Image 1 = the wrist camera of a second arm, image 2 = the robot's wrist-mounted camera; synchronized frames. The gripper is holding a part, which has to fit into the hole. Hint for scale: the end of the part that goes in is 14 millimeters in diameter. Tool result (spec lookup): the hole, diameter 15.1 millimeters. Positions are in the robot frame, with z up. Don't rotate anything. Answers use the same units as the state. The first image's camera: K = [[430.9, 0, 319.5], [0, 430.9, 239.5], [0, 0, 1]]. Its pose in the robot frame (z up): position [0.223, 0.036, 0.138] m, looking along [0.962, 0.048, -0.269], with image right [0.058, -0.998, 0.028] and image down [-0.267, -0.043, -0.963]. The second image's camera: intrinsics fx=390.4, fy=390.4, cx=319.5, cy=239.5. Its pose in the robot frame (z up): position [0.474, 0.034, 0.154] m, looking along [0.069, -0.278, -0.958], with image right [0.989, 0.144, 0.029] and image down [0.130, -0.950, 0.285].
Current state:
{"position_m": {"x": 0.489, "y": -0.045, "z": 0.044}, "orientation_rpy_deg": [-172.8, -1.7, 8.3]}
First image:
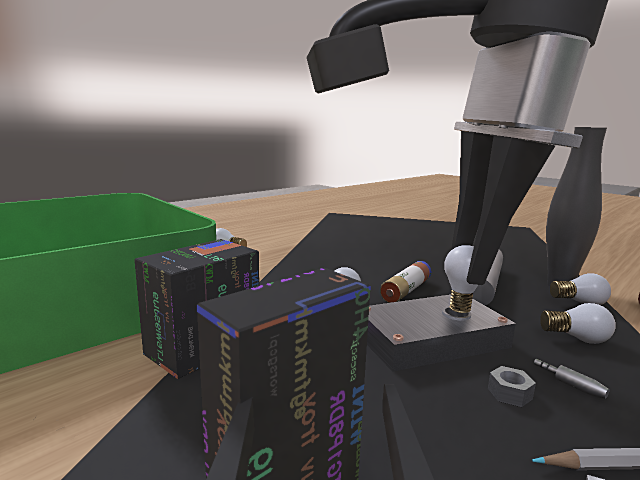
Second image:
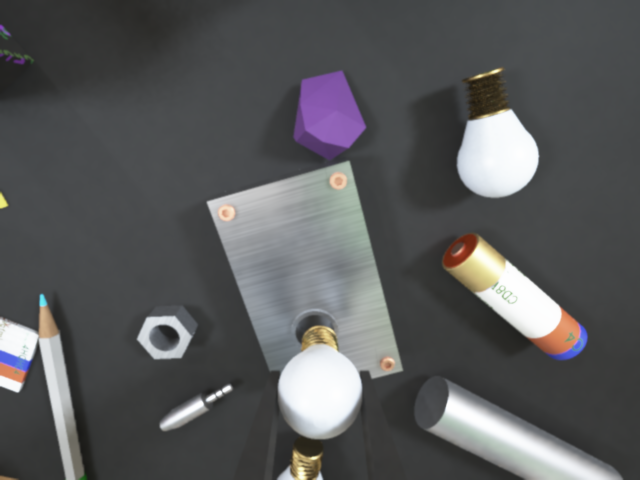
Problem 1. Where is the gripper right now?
{"x": 0.489, "y": -0.045, "z": 0.044}
